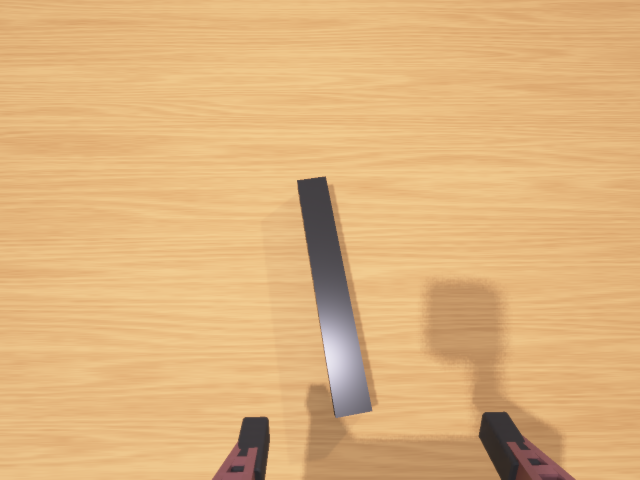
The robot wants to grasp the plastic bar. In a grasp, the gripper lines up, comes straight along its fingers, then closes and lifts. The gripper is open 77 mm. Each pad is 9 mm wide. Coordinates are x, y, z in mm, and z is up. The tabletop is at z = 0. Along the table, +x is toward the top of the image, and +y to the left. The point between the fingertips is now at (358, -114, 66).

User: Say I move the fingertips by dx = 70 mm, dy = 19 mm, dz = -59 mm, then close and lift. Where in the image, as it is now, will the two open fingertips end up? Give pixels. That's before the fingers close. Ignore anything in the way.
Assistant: (254, 281) and (385, 279)

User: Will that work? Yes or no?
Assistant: Yes
